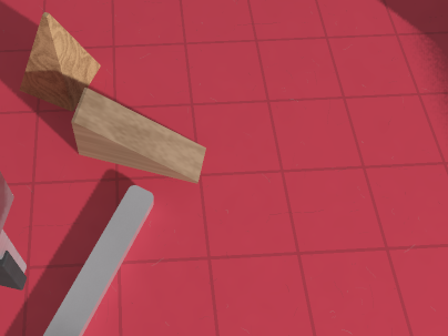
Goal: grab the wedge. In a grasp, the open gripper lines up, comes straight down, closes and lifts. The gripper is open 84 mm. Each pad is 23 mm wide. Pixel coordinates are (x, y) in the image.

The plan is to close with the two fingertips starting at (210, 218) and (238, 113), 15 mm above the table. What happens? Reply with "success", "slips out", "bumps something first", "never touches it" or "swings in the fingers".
never touches it
